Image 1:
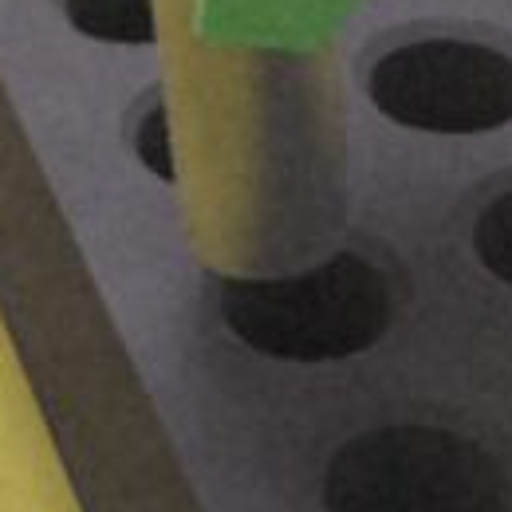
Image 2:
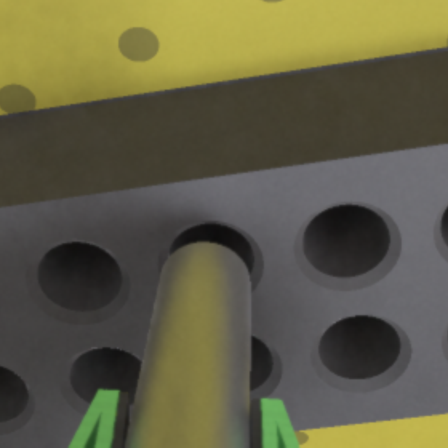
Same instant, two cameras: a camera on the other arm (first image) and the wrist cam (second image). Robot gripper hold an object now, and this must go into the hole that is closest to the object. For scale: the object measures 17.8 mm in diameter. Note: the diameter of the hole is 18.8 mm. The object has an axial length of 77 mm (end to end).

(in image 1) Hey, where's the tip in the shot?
[266, 219]
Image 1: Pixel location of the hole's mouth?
[307, 287]
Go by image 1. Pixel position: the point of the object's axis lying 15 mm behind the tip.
[255, 114]
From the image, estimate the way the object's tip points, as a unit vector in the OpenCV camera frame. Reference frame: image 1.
[0.18, 0.76, 0.62]
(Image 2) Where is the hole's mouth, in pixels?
[210, 265]
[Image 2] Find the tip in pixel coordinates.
[205, 282]
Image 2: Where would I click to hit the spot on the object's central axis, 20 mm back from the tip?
[198, 349]
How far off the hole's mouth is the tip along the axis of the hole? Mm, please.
11.3 mm
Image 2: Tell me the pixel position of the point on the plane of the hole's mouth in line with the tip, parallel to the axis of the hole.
[206, 247]
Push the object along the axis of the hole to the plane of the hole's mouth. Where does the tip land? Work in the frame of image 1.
[266, 298]
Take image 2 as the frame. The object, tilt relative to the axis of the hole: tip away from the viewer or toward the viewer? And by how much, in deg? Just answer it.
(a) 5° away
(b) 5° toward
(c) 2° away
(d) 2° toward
a
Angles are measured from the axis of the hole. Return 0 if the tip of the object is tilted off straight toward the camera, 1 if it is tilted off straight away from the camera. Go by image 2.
1
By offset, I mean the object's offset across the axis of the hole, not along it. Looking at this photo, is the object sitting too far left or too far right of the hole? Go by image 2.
It's sitting too far left.
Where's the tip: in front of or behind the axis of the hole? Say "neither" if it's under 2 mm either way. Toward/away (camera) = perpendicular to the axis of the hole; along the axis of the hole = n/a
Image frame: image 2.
in front
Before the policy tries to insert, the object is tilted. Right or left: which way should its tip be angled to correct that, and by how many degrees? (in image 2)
Left, 2 degrees
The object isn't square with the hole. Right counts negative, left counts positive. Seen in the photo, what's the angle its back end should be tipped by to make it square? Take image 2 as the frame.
-2°
